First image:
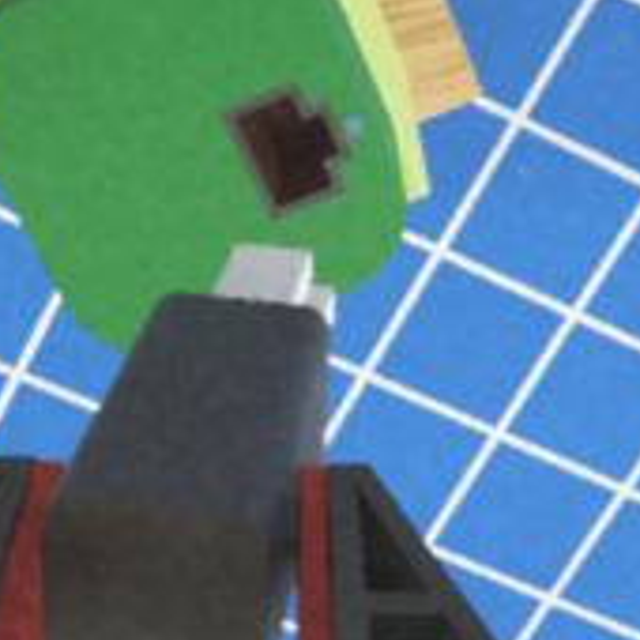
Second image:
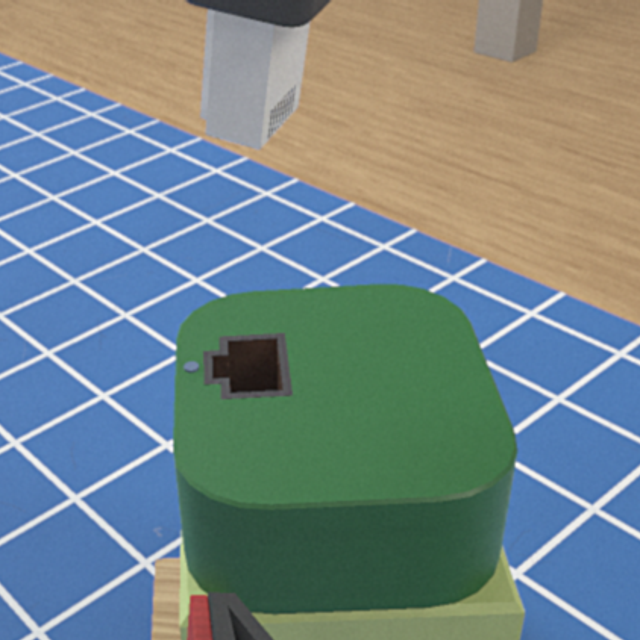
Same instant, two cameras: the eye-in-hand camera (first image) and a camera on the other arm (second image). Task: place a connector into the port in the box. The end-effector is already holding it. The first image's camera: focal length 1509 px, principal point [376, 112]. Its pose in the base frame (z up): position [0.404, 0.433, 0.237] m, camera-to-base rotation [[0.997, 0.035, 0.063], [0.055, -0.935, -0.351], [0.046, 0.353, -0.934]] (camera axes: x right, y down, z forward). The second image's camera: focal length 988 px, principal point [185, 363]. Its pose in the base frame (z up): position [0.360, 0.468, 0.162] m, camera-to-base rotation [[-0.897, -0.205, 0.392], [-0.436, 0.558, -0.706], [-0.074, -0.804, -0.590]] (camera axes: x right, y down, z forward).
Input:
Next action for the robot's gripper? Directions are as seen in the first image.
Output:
Swing the connector's back end 9° right, pivoting on its tip. Turn it 25° counterclockwise, as seen from its back end. Shift the connector 1 mm right and 1 mm towards the camera. Then guide it straight in.
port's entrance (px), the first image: [284, 152]
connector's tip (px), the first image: [272, 305]
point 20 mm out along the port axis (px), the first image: [282, 228]
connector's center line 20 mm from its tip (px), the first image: [228, 419]
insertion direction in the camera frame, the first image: [-0.05, -0.35, 0.93]
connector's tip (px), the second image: [252, 122]
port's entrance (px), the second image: [254, 364]
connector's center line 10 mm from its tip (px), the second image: [261, 37]
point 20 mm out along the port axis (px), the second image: [248, 234]
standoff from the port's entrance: 34 mm
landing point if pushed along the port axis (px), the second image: [261, 362]
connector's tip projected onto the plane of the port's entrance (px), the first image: [277, 159]

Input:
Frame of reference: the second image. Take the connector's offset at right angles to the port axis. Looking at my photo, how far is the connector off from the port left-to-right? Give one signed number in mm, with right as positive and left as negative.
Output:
+1 mm

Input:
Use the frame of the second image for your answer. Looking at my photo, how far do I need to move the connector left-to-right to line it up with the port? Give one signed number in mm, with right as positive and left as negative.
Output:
-1 mm
